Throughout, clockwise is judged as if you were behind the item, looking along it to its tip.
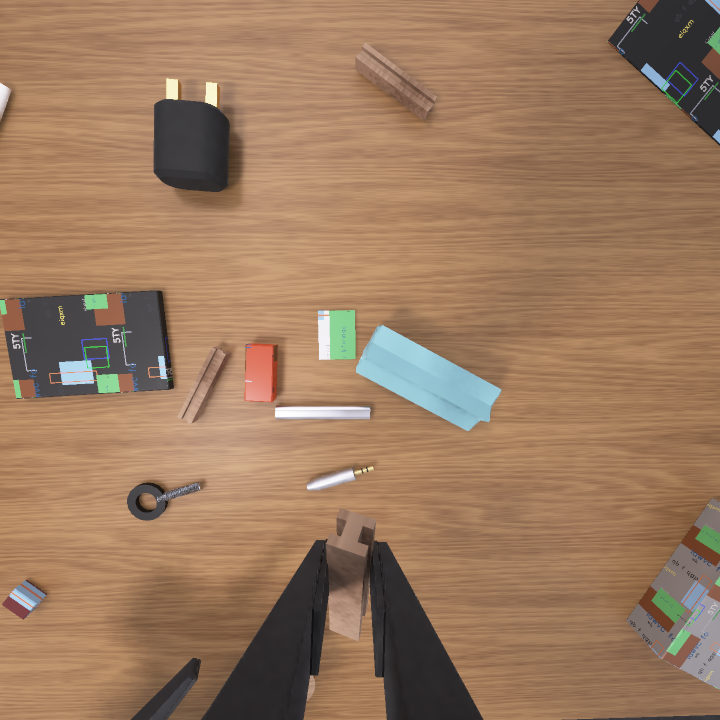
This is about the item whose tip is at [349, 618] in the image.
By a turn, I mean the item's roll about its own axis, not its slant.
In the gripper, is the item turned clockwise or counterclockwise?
Clockwise
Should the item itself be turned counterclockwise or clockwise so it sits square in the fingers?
Counterclockwise
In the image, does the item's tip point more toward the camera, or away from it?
Away
